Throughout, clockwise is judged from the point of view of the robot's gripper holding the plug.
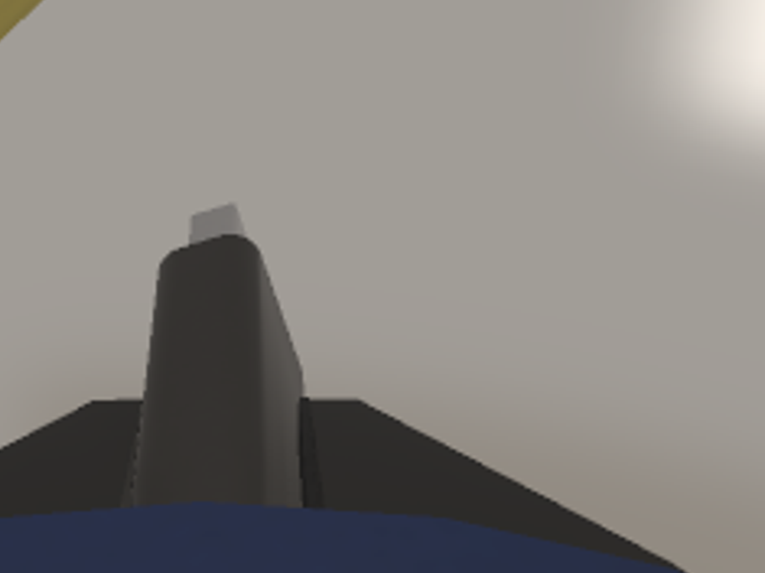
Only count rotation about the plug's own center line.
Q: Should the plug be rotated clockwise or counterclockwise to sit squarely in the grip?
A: clockwise
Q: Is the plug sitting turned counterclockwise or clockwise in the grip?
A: counterclockwise
